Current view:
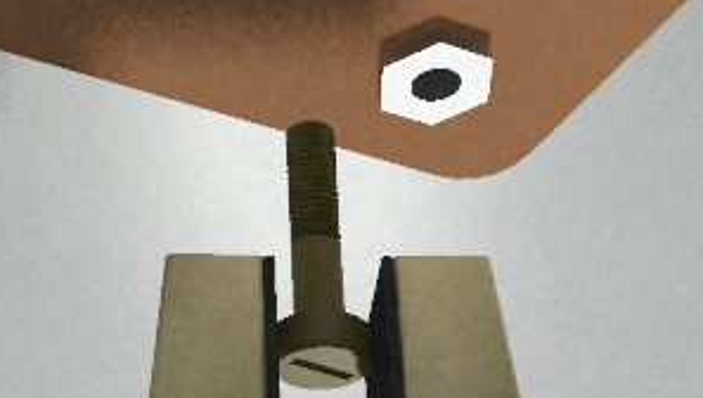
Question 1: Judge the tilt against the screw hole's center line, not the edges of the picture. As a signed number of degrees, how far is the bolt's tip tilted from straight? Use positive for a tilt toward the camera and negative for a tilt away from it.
+4.1°

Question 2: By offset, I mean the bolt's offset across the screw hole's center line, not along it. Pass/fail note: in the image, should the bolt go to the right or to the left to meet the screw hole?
To the right

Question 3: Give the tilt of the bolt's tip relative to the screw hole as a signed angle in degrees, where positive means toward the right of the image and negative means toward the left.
+4.6°

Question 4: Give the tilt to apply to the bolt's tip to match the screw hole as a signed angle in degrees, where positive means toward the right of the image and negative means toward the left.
-4.6°

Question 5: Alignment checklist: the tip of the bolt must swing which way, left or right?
left

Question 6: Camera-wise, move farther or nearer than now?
Farther

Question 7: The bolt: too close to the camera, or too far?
Too close
